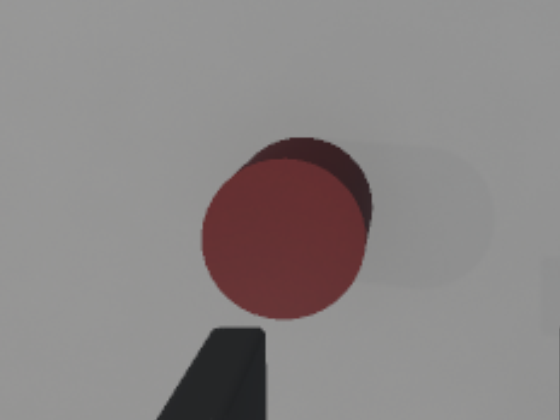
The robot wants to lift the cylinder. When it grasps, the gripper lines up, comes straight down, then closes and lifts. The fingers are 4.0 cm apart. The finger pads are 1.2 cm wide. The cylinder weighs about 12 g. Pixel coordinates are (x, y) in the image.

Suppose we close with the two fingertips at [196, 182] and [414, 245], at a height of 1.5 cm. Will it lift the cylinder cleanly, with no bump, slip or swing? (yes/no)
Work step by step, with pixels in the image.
Way in: clear.
The fingers overlap it by 0.7 cm from their tips.
Width at the pads: 2.6 cm
Once gripped, the pads press on it head-on.
Weight: about 12 g
Center of mass: [293, 221], 0.3 cm horizontally from the middle of where it's gripped
The pads can hold that.
Answer: yes
